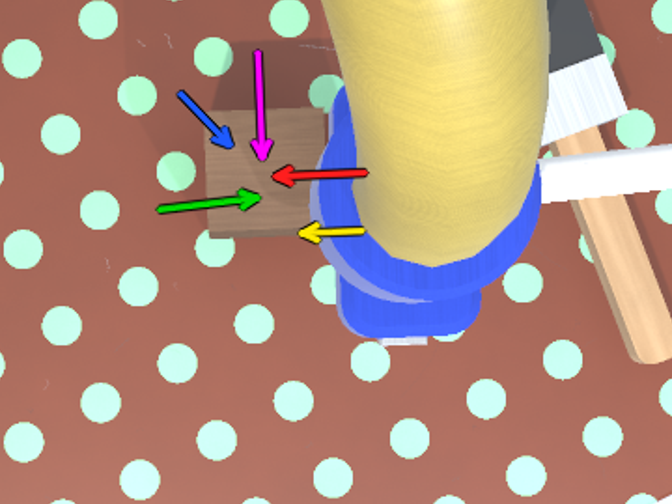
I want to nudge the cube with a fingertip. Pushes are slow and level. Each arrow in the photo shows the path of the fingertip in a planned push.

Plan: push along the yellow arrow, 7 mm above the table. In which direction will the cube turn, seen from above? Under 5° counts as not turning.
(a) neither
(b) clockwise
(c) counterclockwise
b
